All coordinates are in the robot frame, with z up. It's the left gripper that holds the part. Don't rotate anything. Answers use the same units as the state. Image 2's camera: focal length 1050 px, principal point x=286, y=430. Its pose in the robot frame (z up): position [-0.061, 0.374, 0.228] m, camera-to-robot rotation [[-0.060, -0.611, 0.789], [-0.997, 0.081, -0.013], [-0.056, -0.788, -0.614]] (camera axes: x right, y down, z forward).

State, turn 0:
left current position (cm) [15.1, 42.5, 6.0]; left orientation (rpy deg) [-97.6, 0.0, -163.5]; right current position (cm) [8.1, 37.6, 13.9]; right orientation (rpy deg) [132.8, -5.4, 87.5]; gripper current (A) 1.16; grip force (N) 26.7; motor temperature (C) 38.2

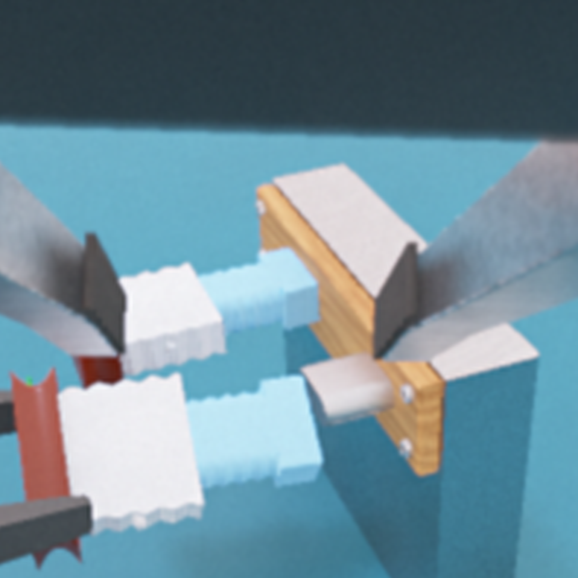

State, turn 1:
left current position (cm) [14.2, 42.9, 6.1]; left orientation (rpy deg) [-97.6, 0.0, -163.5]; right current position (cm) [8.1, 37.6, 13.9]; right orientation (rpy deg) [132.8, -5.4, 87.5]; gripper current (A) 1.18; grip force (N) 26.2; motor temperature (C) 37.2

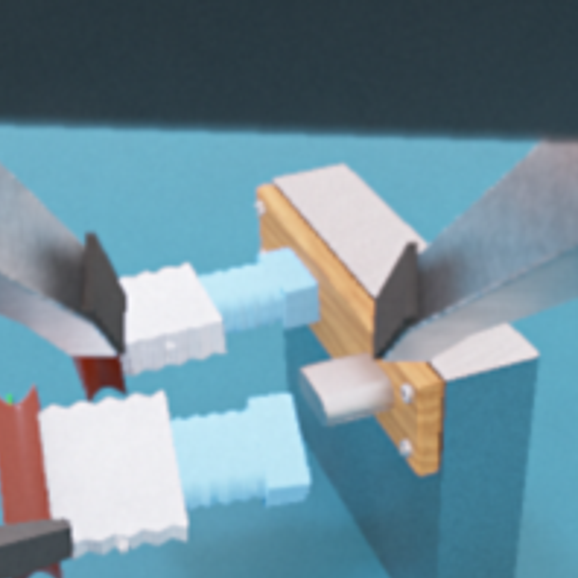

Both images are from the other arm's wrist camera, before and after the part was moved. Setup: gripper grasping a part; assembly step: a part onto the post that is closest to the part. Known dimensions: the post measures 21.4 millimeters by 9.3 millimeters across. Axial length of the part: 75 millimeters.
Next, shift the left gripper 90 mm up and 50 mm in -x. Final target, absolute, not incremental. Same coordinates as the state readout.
[9.2, 42.9, 15.1]
